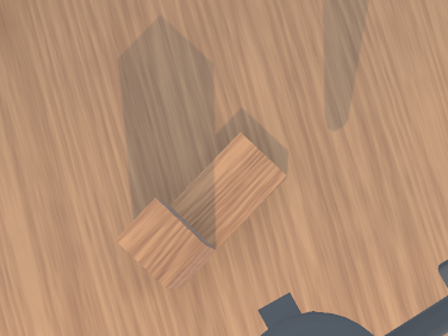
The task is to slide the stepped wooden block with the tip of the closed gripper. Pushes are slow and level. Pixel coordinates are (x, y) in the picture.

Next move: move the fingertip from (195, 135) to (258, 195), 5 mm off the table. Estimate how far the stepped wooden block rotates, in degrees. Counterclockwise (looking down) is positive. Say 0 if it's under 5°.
-34
